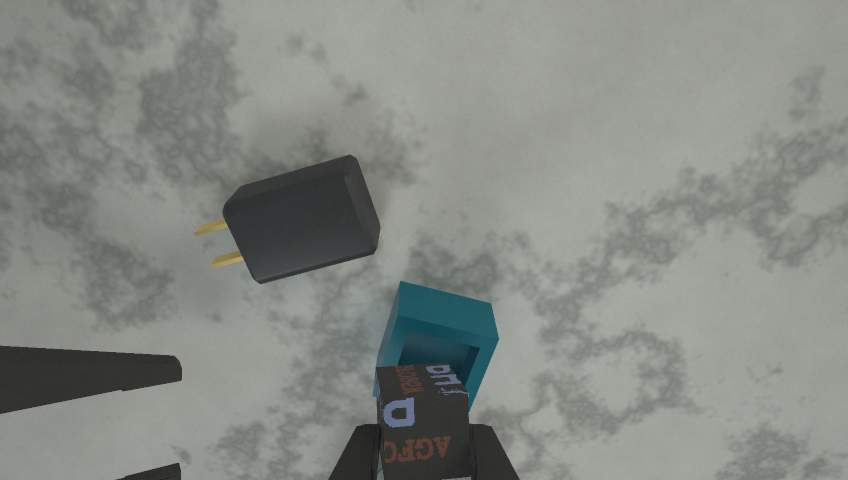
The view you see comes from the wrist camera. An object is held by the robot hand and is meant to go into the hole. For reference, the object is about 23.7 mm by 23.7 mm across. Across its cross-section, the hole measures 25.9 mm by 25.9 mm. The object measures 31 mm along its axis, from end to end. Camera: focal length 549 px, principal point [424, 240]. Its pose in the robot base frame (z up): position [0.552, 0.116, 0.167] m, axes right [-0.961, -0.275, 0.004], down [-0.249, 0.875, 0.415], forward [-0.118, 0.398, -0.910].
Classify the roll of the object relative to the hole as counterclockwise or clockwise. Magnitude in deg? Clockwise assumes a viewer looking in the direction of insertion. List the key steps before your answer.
Across its leading end, its midline runs from [376, 402] to [448, 397]
Matched to the hole, that would run from [377, 393] to [447, 407]
So it's rolled about 16° counterclockwise
Answer: counterclockwise, 16 deg

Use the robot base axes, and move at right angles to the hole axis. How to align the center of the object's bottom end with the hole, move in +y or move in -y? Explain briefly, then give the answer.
Move right ≈ 7.4 mm, along [-0.96, -0.28, 0.00]
Move away from the camera ≈ 0.0 mm, along [-0.28, 0.96, 0.00]
y: 7.4 × -0.28 + 0.0 × 0.96 = -2.1 mm
Answer: -y

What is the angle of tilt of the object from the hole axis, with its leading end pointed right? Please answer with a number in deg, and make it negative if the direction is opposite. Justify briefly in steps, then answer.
Leading end at [412, 400]
30 mm back along its center line: [426, 437]
If it were straight, that would be at [411, 473]
The difference has a component of 15.5 px right
At about 3.61 px/mm, that's 15.5 / 3.61 = 4.3 mm
Its tail end leans asin(4.3 / 30) = 8° that way, so its leading end points left
Answer: -8

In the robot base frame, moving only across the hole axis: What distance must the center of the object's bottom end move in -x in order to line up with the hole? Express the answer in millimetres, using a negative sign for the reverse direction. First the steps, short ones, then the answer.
Move right ≈ 7.4 mm, along [-0.96, -0.28, 0.00]
Move away from the camera ≈ 0.0 mm, along [-0.28, 0.96, 0.00]
x: 7.4 × -0.96 + 0.0 × -0.28 = -7.1 mm
Answer: 7.1

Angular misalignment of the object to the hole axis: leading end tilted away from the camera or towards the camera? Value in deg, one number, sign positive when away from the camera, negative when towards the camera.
22

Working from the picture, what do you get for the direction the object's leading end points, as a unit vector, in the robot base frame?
[0.04, 0.39, -0.92]

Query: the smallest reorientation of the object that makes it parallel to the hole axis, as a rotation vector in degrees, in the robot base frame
[-23, 2, 0]

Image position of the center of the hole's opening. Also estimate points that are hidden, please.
[434, 368]

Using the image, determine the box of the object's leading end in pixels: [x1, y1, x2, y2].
[375, 362, 449, 438]

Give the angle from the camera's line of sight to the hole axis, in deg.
38 deg

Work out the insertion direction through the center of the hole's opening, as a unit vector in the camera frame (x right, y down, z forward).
[0.00, -0.42, 0.91]

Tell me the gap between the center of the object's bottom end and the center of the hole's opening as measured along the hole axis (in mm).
16.4 mm

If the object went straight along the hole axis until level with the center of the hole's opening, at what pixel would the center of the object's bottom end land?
[413, 368]
